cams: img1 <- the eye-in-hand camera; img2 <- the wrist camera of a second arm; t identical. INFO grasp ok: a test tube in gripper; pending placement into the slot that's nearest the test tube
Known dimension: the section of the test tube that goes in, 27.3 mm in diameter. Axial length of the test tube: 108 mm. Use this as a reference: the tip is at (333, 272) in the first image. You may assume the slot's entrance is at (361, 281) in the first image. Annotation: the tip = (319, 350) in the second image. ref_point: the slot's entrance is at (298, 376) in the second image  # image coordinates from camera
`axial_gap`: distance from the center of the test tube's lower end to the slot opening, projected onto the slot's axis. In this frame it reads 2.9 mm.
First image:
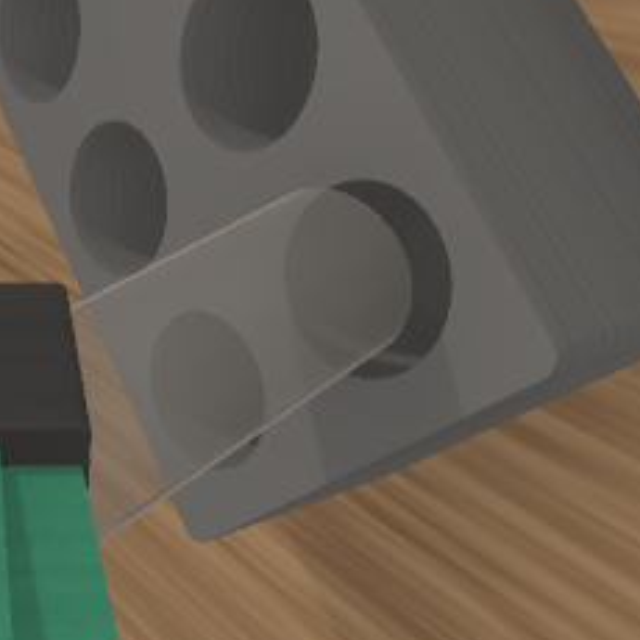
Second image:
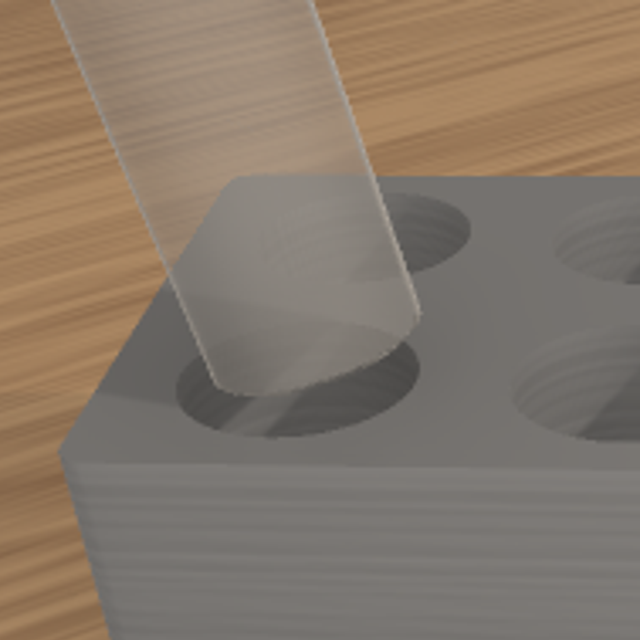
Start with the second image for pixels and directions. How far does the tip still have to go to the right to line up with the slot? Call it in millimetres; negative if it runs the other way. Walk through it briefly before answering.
Tip at (319, 350), slot at (298, 376)
Gap along the axis ≈ 2.9 mm
Pushed straight in, it lands at (323, 371)
Its miss has a component of 25.2 px to the right
Scale that way ≈ 8.04 px/mm
Offset = 25.2 / 8.04 = 3.1 mm
So: -3.1
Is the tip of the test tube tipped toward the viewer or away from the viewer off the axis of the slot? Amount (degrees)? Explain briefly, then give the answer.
If it were straight, the test tube would be seen about 64° from end-on
It's seen about 71° from end-on
Its rear end leans 71 - 64 = 7° away from the viewer, so its tip points toward the viewer
So: Toward, 7°
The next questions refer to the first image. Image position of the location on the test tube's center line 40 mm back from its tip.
(153, 379)
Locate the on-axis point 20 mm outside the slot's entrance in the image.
(267, 301)
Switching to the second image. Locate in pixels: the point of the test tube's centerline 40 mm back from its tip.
(193, 23)
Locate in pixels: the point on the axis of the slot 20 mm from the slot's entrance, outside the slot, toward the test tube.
(271, 224)
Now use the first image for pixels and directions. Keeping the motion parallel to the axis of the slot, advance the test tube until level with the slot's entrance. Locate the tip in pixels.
(346, 269)
